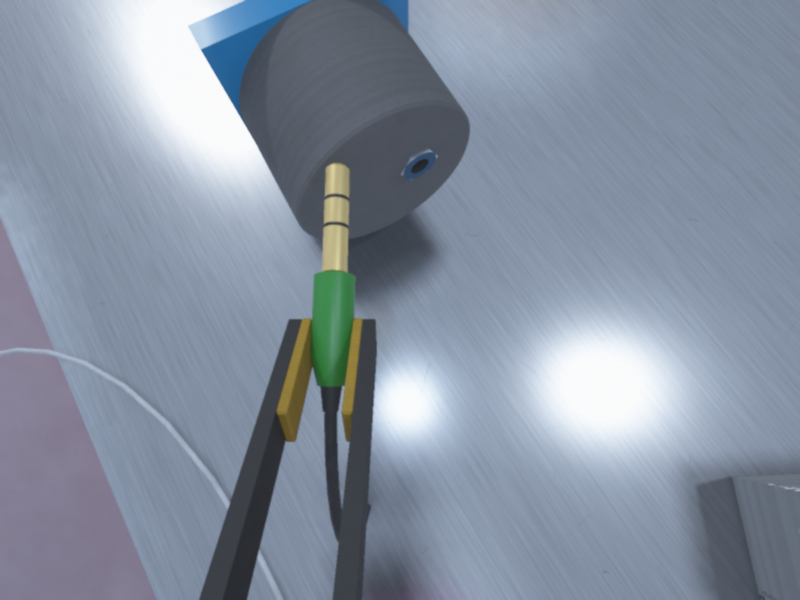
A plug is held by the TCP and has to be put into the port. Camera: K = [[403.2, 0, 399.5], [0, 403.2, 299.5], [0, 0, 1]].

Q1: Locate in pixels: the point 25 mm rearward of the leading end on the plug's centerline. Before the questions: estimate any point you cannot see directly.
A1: [335, 257]
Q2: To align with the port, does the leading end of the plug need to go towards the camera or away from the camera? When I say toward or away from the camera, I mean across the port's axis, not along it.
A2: away
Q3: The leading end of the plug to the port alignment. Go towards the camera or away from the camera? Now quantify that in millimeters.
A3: 29.7 mm away
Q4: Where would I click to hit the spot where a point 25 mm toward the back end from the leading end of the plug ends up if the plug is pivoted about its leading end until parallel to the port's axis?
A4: [382, 243]
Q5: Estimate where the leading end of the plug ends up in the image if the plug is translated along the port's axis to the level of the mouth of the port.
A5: [334, 161]
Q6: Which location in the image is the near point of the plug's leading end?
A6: [334, 163]
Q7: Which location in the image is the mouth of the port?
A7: [419, 166]
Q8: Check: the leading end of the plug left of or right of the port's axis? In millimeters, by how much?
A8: 20.5 mm left
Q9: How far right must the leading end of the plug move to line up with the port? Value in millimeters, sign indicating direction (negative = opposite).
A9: 20.5
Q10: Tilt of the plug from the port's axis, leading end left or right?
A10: right
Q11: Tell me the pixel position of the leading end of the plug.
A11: [337, 167]
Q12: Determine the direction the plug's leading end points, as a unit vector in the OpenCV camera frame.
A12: [0.00, -0.98, 0.18]
